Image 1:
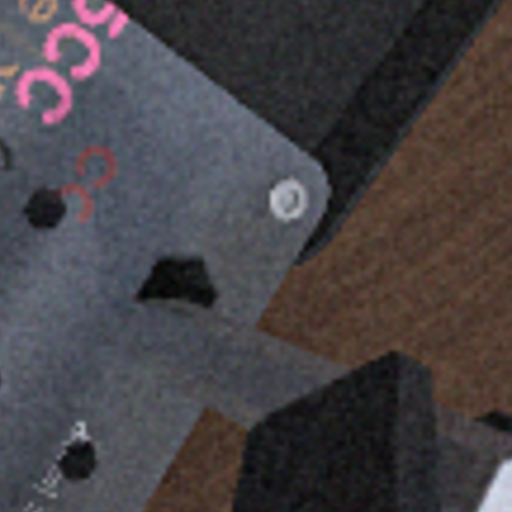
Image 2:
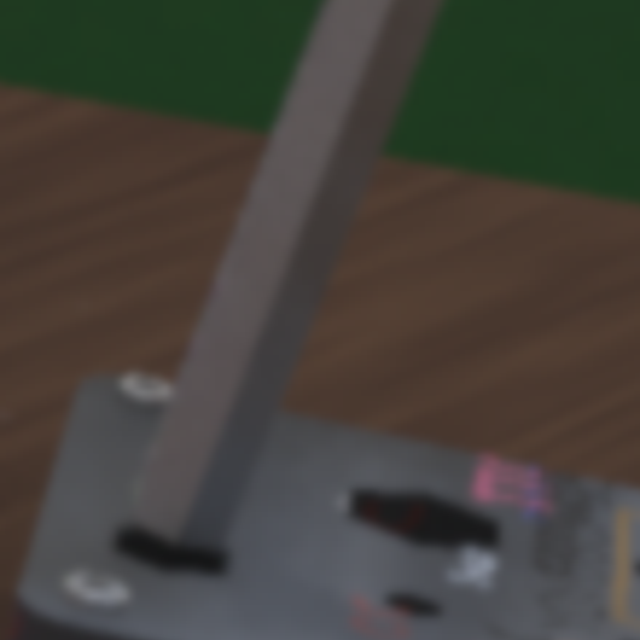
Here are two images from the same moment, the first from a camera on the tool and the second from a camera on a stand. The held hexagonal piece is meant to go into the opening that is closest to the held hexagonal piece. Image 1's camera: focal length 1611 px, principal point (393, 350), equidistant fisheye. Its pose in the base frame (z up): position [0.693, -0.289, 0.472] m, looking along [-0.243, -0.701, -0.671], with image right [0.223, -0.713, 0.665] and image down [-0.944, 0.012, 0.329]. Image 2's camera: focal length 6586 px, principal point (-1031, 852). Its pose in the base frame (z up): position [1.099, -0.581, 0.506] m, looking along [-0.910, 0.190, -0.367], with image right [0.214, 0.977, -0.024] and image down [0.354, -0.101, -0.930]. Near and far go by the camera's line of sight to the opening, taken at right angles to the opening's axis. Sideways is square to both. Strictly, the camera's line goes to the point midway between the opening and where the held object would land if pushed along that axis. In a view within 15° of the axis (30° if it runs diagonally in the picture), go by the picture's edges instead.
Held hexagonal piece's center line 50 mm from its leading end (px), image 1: (379, 439)
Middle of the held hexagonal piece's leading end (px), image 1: (160, 333)
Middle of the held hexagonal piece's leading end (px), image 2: (176, 524)
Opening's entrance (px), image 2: (169, 550)
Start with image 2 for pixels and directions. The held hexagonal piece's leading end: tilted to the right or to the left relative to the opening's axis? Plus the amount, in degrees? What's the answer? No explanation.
Left, 8°
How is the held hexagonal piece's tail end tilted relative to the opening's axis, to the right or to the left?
Right
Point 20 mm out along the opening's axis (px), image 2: (228, 305)
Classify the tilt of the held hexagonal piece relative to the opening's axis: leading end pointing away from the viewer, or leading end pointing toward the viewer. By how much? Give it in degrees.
Away, 1°
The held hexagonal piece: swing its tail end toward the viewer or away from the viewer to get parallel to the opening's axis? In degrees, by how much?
Away, 1°
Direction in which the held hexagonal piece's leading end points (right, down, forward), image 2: [-0.27, 0.86, 0.43]
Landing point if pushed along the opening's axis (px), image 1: (157, 331)
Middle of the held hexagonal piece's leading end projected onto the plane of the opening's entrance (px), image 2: (174, 532)
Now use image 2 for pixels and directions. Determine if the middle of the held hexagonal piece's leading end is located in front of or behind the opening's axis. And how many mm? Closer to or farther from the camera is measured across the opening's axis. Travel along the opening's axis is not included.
Behind, 4.4 mm
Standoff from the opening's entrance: 0.7 mm
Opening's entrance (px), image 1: (178, 297)
